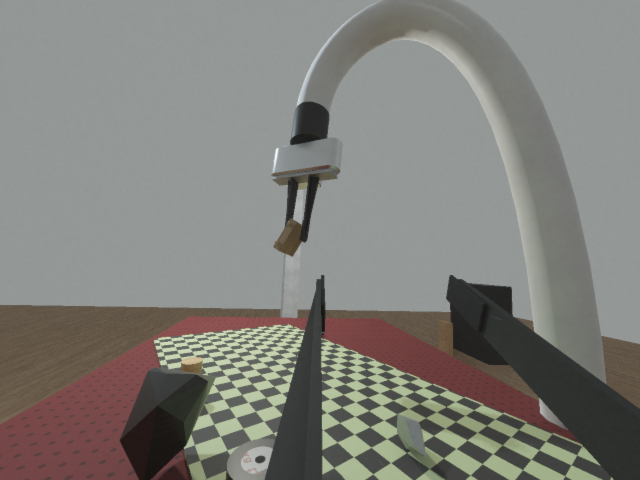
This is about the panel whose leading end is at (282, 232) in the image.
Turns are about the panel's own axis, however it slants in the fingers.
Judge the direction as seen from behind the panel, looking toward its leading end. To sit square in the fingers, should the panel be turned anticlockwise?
No
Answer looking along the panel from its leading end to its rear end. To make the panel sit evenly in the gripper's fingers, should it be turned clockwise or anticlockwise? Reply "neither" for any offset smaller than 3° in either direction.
Anticlockwise
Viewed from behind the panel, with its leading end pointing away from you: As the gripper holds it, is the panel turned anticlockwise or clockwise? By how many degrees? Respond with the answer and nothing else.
28.3° anticlockwise
